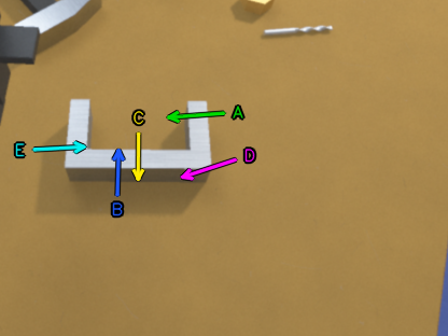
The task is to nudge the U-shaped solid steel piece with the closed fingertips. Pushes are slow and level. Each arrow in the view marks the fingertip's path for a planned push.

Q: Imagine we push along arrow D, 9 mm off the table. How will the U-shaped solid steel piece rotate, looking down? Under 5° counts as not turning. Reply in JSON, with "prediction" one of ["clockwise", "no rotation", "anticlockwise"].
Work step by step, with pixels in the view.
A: The push goes from [235, 159] to [182, 177].
In the view, it goes mostly left.
The center of mass is at [138, 150].
The push's line passes below the center of mass.
Pushing left, below the center of mass, turns it clockwise.
Answer: {"prediction": "clockwise"}
